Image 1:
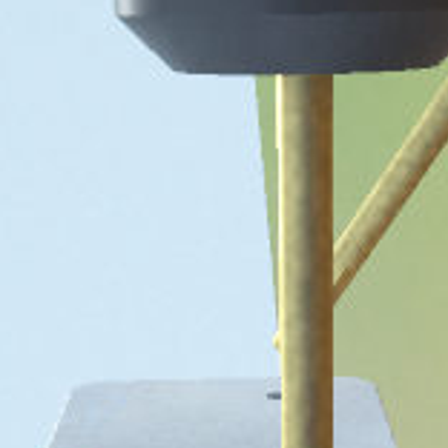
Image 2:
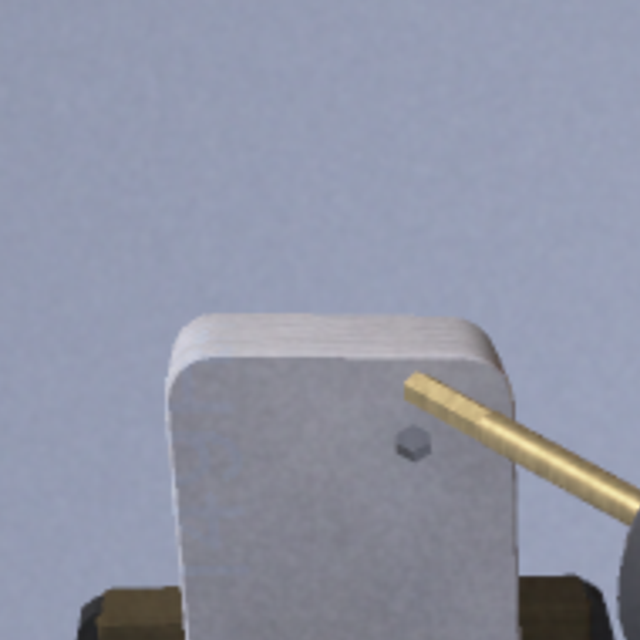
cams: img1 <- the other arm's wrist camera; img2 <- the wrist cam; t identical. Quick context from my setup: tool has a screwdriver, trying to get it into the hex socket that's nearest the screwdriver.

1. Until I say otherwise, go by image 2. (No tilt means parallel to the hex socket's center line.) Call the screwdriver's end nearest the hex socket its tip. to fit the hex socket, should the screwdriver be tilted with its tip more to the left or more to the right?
right
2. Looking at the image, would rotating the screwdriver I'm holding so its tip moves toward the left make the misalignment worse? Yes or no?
Yes
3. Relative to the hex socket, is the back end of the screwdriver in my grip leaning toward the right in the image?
Yes
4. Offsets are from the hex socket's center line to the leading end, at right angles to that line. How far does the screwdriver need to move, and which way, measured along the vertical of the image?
5.8 mm toward the bottom
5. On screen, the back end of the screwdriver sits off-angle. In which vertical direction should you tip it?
Up
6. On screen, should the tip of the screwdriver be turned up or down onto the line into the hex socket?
down
